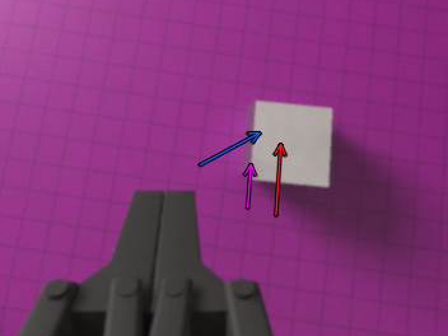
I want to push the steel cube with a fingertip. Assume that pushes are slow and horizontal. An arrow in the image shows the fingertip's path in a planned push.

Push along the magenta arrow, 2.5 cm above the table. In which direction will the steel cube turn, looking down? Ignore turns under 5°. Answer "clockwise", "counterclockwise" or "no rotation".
clockwise
